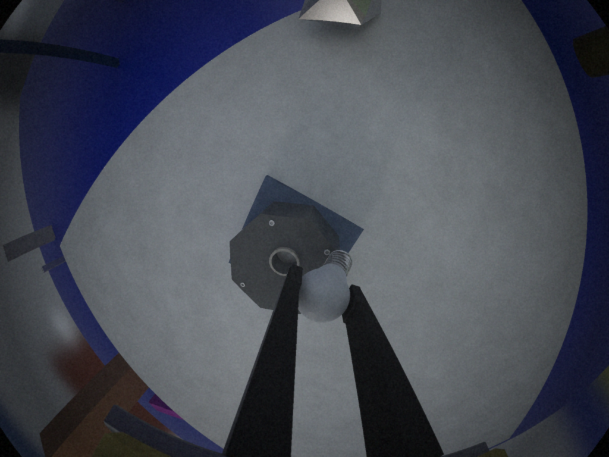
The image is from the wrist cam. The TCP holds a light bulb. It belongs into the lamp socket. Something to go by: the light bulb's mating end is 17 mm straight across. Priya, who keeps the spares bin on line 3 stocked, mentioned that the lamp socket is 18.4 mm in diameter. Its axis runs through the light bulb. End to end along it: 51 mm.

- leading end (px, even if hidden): x=340, y=259
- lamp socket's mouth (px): x=284, y=263
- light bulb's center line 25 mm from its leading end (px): x=328, y=283
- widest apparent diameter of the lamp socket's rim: 26 px
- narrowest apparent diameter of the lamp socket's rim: 22 px
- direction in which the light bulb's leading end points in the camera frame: [0.41, -0.44, 0.80]
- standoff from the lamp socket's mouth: 2.8 mm
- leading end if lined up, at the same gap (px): x=283, y=264
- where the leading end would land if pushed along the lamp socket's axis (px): x=340, y=257

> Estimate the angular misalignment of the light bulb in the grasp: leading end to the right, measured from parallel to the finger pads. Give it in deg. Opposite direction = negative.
17

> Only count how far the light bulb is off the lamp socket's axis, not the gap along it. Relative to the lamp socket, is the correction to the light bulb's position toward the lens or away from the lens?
Away from the lens

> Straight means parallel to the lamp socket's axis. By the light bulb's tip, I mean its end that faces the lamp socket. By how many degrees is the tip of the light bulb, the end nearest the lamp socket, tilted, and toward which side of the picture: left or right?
16° to the right

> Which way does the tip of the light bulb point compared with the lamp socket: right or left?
Right

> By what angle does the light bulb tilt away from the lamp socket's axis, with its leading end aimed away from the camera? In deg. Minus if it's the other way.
-12

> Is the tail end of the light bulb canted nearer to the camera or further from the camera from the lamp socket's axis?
further
